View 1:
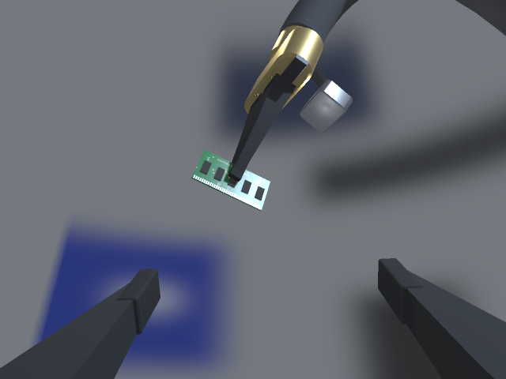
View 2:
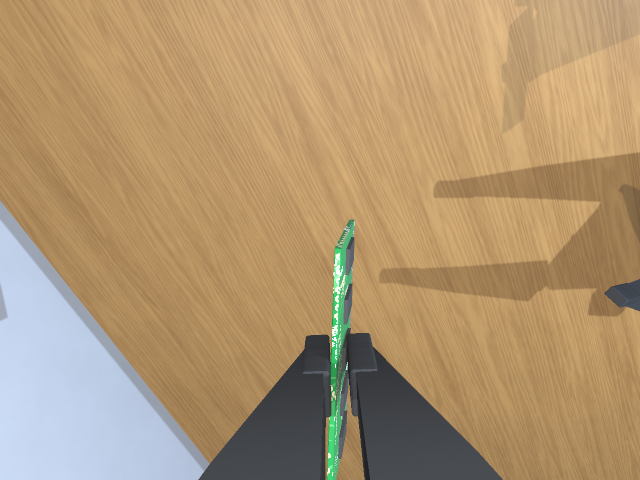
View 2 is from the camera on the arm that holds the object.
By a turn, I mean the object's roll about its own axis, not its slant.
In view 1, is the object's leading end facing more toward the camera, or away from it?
Toward

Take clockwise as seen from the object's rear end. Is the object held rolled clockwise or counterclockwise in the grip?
Clockwise

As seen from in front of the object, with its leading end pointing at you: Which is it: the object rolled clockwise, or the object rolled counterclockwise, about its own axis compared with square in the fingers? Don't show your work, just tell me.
Counterclockwise

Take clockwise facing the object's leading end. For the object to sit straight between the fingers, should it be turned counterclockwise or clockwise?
Clockwise
